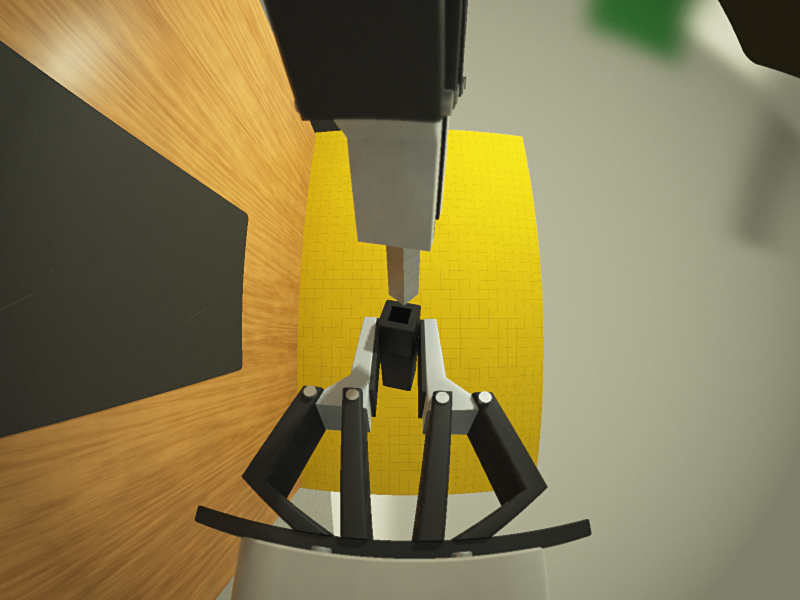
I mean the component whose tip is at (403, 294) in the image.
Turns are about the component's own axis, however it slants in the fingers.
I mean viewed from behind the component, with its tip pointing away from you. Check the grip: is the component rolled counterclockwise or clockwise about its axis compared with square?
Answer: clockwise
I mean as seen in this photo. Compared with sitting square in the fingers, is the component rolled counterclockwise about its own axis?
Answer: no
